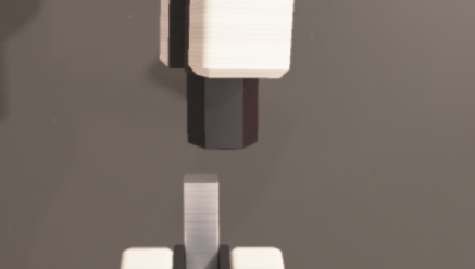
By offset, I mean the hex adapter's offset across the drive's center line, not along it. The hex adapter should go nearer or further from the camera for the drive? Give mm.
Nearer, 1 mm.
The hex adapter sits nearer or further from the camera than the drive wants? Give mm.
Further, 1 mm.
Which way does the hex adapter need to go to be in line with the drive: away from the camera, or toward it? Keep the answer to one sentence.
It needs to go toward the camera.
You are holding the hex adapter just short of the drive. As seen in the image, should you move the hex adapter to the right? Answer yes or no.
No
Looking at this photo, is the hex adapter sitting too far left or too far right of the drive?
It's sitting too far right.
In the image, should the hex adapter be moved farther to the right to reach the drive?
No
